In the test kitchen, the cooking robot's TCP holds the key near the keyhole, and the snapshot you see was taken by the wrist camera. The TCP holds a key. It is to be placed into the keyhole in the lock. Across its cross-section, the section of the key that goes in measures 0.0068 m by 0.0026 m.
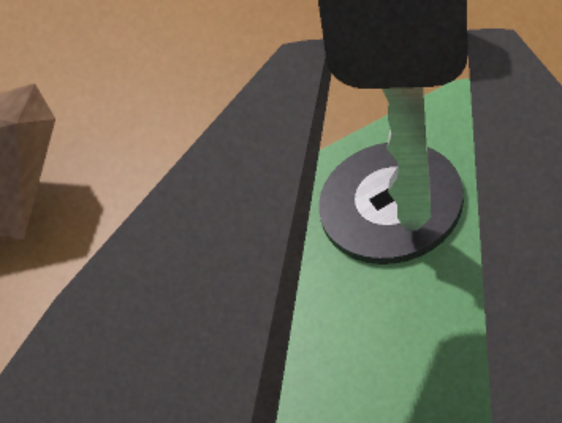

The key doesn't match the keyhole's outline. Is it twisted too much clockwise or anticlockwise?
clockwise
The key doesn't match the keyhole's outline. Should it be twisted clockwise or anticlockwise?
anticlockwise
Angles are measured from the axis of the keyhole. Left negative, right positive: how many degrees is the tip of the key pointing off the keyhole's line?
-3°
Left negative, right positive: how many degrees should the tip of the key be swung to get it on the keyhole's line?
3°
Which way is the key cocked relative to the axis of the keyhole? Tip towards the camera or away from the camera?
towards
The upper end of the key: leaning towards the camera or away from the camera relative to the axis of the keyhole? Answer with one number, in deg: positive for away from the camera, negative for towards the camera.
3
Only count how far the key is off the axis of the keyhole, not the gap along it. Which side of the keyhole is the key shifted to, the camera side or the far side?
The camera side, 8.3 mm.
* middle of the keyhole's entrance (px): [390, 195]
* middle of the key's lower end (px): [411, 224]
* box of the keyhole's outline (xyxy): [368, 179, 413, 211]
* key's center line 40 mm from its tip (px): [395, 25]
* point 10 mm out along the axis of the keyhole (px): [384, 155]
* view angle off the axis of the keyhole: 40°
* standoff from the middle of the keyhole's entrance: 1.5 mm
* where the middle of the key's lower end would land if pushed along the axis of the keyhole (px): [412, 230]
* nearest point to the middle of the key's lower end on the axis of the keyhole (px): [389, 189]
